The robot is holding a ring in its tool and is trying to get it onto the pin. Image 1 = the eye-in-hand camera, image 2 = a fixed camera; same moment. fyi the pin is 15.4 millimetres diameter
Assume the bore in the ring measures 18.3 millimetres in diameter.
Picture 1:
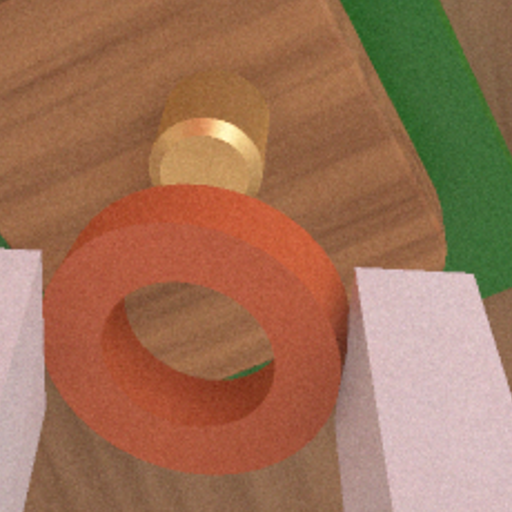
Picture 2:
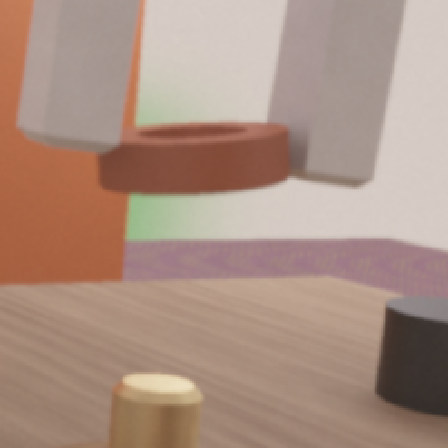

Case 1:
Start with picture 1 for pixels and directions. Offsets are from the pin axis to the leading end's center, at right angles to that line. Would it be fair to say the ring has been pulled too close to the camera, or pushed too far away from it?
pulled
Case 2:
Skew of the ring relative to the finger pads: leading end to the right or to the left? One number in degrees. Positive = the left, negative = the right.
-12
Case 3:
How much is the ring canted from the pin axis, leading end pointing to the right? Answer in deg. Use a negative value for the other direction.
8
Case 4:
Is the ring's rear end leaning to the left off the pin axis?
yes
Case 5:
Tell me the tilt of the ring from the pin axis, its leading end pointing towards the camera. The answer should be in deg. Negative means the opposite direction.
2
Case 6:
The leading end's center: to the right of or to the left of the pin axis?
right
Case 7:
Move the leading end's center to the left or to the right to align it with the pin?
left
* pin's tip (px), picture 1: [204, 175]
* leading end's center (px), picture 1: [206, 312]
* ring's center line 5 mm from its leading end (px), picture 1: [194, 339]
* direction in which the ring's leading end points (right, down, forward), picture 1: [0.17, -0.51, 0.84]
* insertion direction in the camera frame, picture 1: [0.04, -0.52, 0.85]
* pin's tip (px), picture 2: [158, 382]
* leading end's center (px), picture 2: [193, 181]
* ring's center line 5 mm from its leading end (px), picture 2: [192, 151]
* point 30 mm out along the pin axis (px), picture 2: [174, 206]
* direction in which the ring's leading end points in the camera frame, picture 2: [0.05, 0.97, 0.25]
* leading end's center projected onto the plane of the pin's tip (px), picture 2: [175, 380]
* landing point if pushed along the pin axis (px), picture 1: [231, 166]
